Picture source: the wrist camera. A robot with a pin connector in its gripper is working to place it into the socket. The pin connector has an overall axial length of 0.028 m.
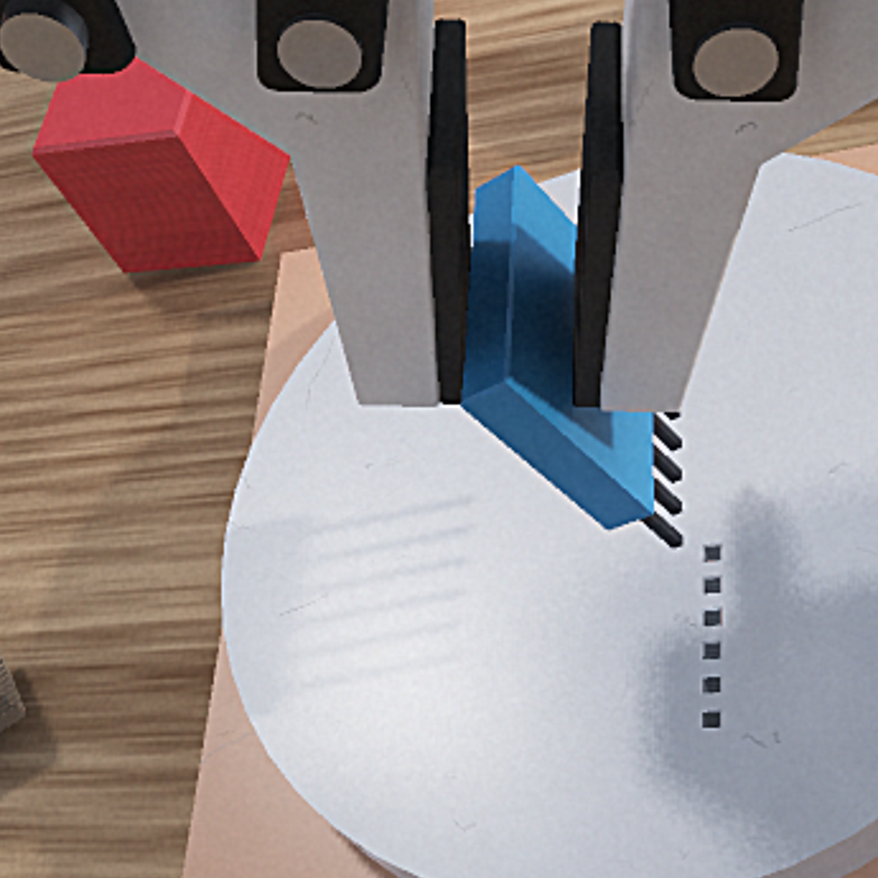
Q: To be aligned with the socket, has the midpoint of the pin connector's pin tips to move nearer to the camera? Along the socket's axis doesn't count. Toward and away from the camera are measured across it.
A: Yes

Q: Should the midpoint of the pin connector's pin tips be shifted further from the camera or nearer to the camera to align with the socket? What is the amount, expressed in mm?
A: Nearer, 11.9 mm

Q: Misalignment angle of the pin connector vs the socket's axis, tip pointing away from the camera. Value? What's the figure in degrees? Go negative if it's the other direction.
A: -7

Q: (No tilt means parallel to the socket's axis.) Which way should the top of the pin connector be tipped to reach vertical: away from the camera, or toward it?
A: toward

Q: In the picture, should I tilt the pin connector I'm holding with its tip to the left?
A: Yes

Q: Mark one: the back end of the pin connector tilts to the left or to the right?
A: left

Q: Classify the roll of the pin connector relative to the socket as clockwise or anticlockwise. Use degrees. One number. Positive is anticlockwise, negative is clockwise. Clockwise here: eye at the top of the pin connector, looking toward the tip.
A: 2

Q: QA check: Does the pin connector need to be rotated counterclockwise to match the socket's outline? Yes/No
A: No

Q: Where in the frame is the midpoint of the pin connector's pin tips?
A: (676, 461)

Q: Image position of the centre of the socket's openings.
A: (711, 633)

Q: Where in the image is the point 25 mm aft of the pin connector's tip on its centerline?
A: (511, 301)

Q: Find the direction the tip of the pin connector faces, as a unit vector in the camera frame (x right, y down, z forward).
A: [0.60, 0.36, 0.71]

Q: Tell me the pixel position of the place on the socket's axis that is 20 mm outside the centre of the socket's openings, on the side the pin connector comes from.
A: (667, 520)

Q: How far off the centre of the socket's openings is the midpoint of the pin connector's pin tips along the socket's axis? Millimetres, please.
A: 11.0 mm

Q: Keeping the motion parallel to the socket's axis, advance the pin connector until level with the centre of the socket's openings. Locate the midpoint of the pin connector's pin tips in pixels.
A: (699, 524)

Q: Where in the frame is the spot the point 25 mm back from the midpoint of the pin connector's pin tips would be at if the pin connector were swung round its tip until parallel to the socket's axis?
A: (611, 274)
